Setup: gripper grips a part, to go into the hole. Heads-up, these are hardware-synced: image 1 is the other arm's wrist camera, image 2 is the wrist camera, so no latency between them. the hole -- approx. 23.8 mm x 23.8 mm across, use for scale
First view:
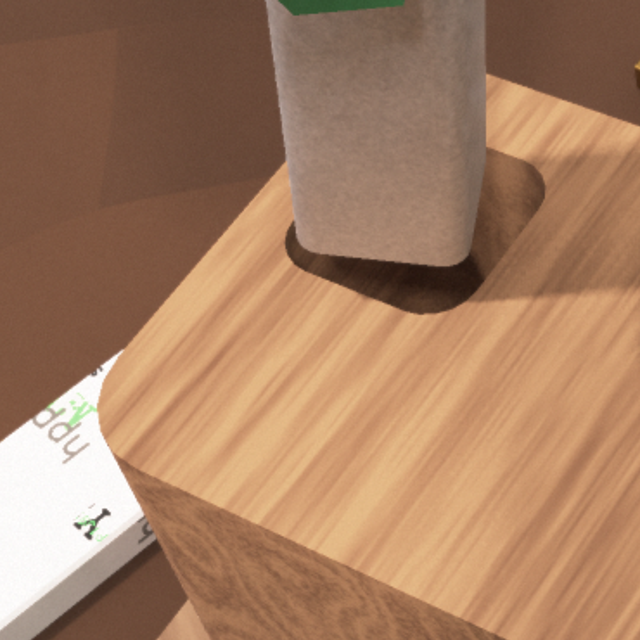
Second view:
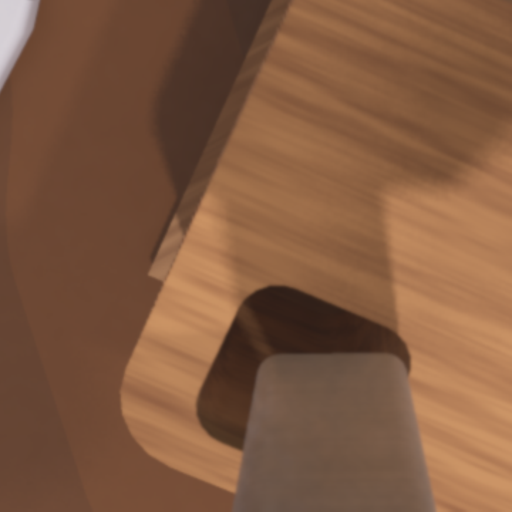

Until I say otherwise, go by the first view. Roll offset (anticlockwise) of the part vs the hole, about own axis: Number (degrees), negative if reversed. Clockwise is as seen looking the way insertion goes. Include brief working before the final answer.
Across its tip, its midline runs from [307, 185] to [478, 203]
Matched to the hole, that would run from [321, 159] to [466, 230]
So it's rolled about 25° anticlockwise
Answer: 25
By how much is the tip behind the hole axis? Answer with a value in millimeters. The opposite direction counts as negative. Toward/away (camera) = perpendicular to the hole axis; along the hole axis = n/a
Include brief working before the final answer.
The first view: tip at [393, 194], hole at [415, 214]
The second view: tip at [332, 428], hole at [303, 385]
Let g be the gap along the axis, d the offset away from the first view's camera, and s the offset to the right in the first view
s ≈ -1.7 mm
In the first view it looks 2.6 mm out along the axis: 0.69 g + 0.72 d = 2.6
In the second view it looks 3.9 mm across the axis (right is positive): -0.91 d - 0.41 s = 3.9
Solving: g = 7.4 mm, d = -3.5 mm
Answer: -3.5
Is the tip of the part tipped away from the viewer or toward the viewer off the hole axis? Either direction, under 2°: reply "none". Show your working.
Tip at [393, 194]
20 mm back along its center line: [383, 55]
If it were straight, that would be at [353, 51]
The difference has a component of 9.3 px toward the viewer
At about 7.11 px/mm, that's 9.3 / 7.11 = 1.3 mm
Its back end leans asin(1.3 / 20) = 4° that way, so its tip points away from the viewer
Answer: Away
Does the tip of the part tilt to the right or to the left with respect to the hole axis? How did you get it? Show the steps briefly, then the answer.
Tip at [393, 194]
20 mm back along its center line: [383, 55]
If it were straight, that would be at [353, 51]
The difference has a component of 28.5 px to the right
At about 10.44 px/mm, that's 28.5 / 10.44 = 2.7 mm
Its back end leans asin(2.7 / 20) = 8° that way, so its tip points to the left
Answer: Left
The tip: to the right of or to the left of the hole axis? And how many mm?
Left, 1.7 mm
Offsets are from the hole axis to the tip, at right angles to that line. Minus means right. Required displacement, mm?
-1.7 mm
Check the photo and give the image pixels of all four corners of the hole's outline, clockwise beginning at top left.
[385, 110], [564, 174], [448, 328], [264, 254]
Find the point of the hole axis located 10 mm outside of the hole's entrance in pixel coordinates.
[398, 149]
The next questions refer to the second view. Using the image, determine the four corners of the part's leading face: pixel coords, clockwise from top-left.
[257, 353], [407, 352], [407, 502], [257, 504]
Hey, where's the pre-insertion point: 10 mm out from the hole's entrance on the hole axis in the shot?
[299, 441]
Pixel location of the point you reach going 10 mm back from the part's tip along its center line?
[332, 480]
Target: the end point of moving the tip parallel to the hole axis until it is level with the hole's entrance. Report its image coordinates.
[332, 388]
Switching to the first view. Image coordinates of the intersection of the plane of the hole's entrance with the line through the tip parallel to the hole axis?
[406, 241]
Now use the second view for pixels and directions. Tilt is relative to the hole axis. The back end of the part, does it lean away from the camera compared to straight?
No
